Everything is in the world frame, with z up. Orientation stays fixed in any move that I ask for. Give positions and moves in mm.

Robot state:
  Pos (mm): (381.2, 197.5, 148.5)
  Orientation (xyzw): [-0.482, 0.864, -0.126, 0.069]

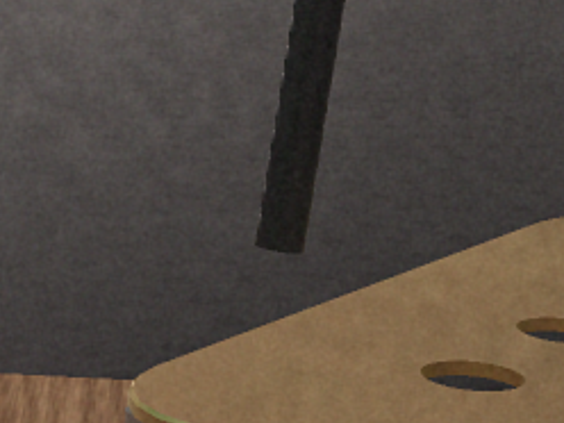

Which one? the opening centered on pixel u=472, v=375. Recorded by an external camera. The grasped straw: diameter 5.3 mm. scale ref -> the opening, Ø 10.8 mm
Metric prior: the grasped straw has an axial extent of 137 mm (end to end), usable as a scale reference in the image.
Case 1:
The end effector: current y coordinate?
197.5 mm
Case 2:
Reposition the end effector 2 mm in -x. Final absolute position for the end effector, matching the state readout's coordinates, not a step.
(379.2, 197.5, 148.5)
